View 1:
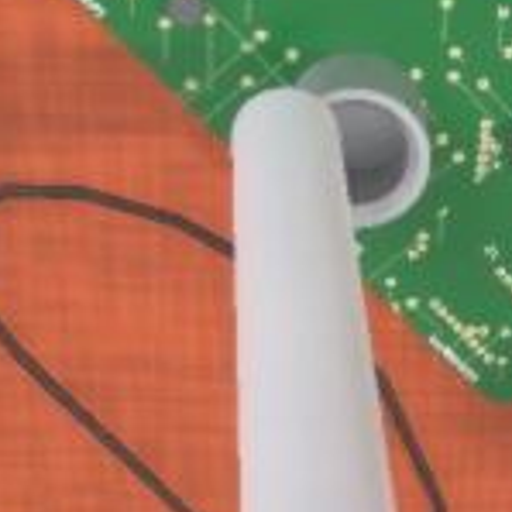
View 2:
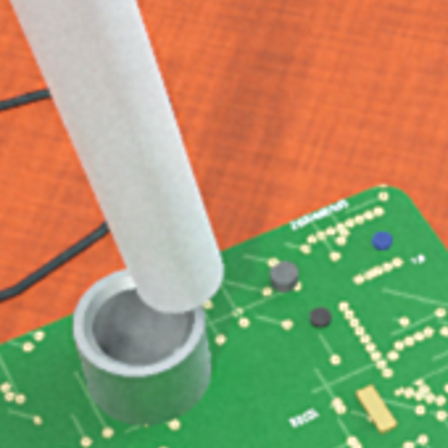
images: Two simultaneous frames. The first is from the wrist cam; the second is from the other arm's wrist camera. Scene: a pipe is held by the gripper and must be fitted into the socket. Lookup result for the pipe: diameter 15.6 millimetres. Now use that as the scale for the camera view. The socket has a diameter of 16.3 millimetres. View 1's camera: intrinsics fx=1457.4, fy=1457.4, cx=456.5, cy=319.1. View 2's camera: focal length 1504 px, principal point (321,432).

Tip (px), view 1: (285,136)
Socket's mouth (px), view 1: (355,160)
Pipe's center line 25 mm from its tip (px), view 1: (293,223)
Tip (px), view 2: (178,274)
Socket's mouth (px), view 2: (138,320)
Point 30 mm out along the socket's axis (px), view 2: (117,210)
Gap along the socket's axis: 1 mm
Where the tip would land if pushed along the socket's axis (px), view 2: (179,278)
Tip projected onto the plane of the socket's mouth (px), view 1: (286,133)
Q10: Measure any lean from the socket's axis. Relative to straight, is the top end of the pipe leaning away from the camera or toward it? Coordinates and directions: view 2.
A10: It leans 2 degrees toward the camera.
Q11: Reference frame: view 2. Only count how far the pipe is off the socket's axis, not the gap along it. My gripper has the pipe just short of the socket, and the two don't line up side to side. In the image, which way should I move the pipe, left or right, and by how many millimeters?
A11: Left, 8 mm
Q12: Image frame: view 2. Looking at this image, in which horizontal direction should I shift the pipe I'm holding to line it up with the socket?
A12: To the left.
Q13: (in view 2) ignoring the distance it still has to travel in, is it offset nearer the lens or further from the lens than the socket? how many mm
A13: further from the lens, 8 mm
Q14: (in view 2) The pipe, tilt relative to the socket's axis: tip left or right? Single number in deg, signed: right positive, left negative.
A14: 7
